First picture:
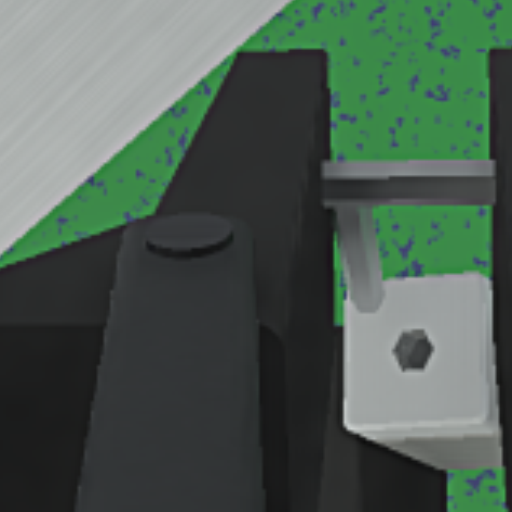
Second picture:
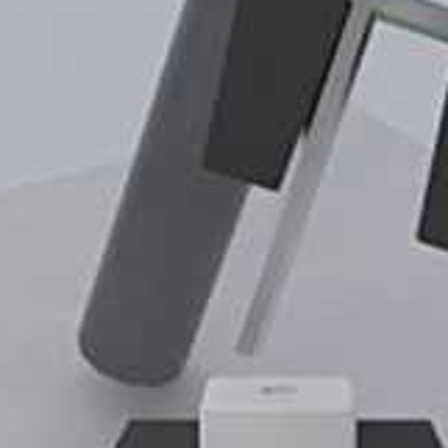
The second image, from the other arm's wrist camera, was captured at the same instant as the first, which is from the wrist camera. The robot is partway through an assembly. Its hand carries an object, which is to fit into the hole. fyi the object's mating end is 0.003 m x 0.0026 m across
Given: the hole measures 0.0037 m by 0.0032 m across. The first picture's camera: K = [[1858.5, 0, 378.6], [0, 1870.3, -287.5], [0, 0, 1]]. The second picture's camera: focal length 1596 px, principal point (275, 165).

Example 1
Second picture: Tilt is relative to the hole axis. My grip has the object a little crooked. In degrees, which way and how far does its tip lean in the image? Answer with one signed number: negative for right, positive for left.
19°

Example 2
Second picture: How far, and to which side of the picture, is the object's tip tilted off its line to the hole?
19° to the left

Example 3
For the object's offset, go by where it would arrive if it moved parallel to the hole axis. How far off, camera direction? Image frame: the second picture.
4.1 mm too far from the camera.

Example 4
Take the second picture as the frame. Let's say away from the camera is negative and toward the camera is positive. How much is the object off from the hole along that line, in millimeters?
-4.1 mm

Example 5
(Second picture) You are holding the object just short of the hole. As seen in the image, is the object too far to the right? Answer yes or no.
No

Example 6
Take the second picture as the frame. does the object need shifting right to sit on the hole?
yes
